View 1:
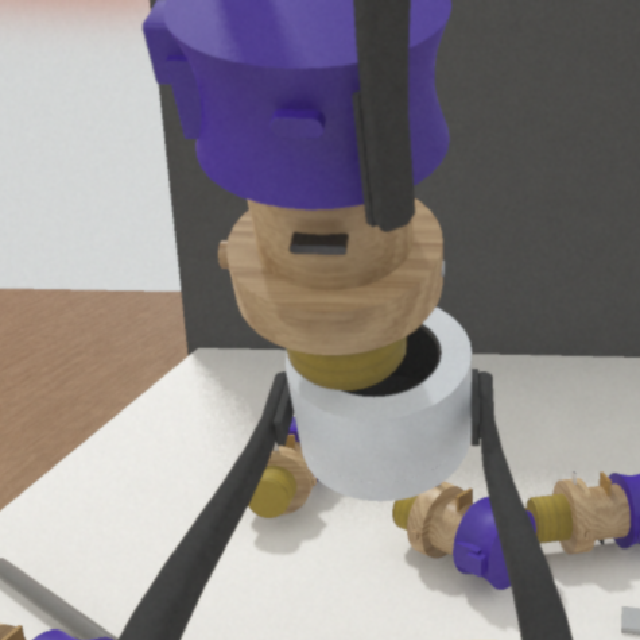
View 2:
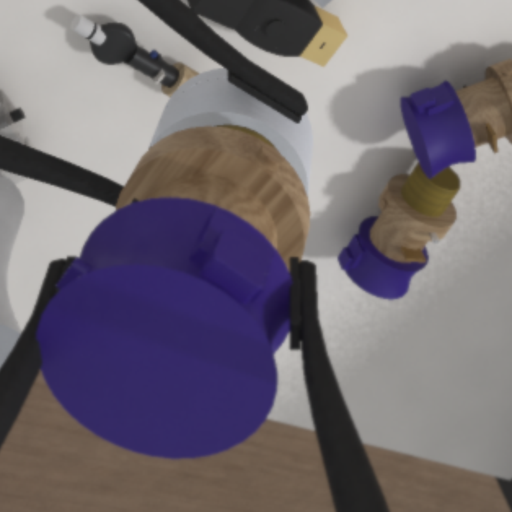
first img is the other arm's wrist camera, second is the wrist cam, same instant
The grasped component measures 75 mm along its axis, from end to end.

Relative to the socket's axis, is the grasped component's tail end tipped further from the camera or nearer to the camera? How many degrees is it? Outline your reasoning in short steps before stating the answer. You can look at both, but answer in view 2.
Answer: Tip at (233, 172)
50 mm back along its center line: (187, 289)
If it were straight, that would be at (205, 294)
The difference has a component of 0.4 px nearer to the camera
At about 4.07 px/mm, that's 0.4 / 4.07 = 0.1 mm
Its tail end leans asin(0.1 / 50) = 0° that way
Final answer: 0°
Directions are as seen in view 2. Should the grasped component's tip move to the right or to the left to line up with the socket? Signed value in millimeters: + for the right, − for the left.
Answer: -1.4
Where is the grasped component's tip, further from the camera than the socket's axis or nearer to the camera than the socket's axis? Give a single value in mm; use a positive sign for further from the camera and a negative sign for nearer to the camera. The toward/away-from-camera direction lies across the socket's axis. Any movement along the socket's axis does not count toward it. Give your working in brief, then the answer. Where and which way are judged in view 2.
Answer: View 2: tip at (233, 172), socket at (224, 188)
View 1: tip at (347, 348), socket at (378, 353)
Let g be the gap along the axis, d the offset away from view 2's camera, and s the offset to the right in view 2
s ≈ 1.4 mm
In view 2 it looks -4.4 mm out along the axis: 0.51 g + 0.86 d = -4.4
In view 1 it looks 1.6 mm out along the axis: 0.76 g + 0.17 d + 0.63 s = 1.6
Solving: g = 2.4 mm, d = -6.5 mm
Final answer: -6.5
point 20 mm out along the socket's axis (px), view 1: (372, 280)
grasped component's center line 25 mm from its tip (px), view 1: (338, 258)
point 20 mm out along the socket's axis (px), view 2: (213, 232)
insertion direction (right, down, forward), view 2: [0.08, -0.56, 0.83]
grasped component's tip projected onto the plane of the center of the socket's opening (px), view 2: (234, 167)
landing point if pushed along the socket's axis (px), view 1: (348, 357)
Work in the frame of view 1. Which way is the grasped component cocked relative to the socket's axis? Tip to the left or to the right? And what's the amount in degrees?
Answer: left, 1°
